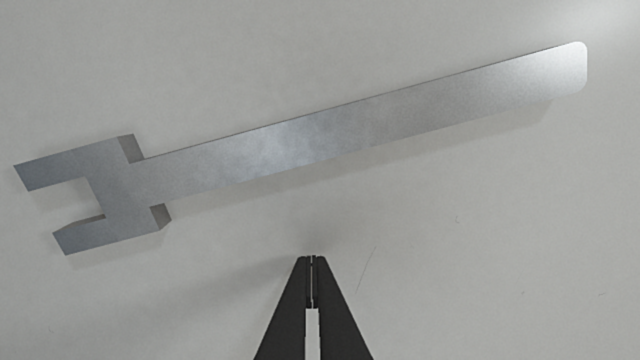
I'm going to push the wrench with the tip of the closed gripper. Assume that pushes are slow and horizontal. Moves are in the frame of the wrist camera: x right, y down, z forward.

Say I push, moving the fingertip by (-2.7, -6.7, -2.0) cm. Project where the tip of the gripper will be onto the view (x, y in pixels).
(239, 98)

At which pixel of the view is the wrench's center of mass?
(280, 146)

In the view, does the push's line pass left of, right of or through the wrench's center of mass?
Left of it

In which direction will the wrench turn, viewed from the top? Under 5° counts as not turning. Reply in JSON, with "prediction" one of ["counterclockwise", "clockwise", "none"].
{"prediction": "clockwise"}

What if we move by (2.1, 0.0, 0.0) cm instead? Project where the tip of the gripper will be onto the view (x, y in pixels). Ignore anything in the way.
(358, 260)
